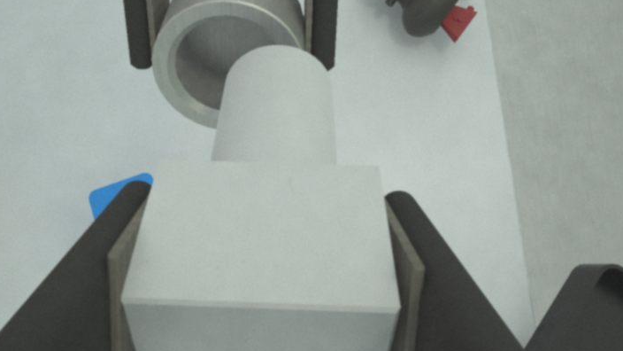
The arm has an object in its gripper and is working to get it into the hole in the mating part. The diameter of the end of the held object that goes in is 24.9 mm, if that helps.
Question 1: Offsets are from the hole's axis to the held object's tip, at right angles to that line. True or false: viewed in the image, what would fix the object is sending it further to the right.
False
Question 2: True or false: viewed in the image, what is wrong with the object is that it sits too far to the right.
True
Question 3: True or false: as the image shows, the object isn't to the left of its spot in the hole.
True
